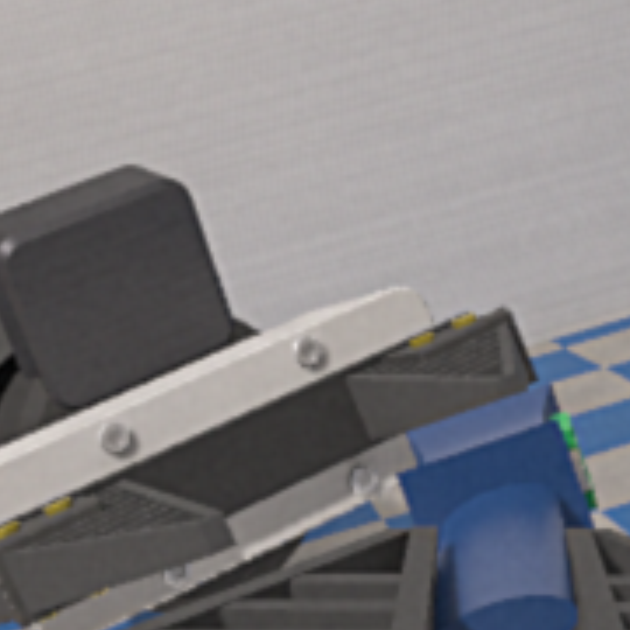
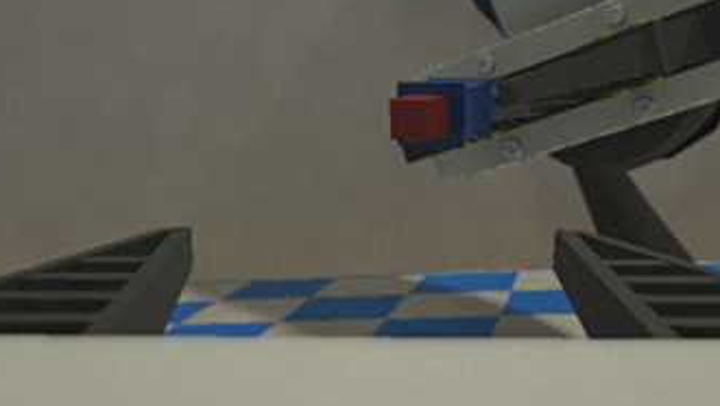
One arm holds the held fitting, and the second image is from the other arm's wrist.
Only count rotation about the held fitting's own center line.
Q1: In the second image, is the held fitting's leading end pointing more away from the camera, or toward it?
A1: toward
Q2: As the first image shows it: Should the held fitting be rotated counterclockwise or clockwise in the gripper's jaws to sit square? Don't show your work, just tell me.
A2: clockwise
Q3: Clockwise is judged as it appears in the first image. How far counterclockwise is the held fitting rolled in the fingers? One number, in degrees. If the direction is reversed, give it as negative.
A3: 20
